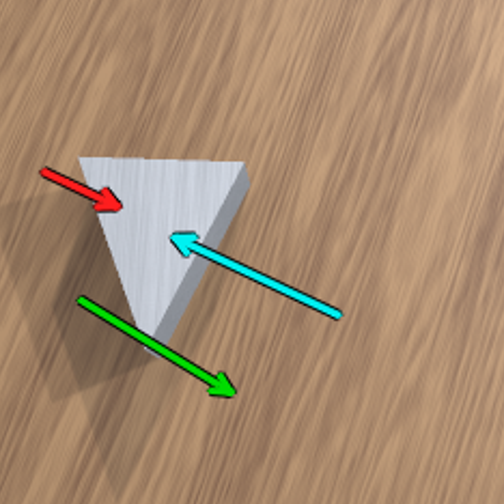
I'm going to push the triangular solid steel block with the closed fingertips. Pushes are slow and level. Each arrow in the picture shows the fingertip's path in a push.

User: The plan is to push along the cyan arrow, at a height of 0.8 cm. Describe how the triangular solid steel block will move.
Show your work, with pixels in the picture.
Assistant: The push goes from [338, 314] to [175, 237].
In the picture, it goes mostly left.
The center of mass is at [162, 230].
The push's line passes through the center of mass.
Pushing left, through the center of mass, slides it with almost no turn.
Answer: It slides along with almost no turn.
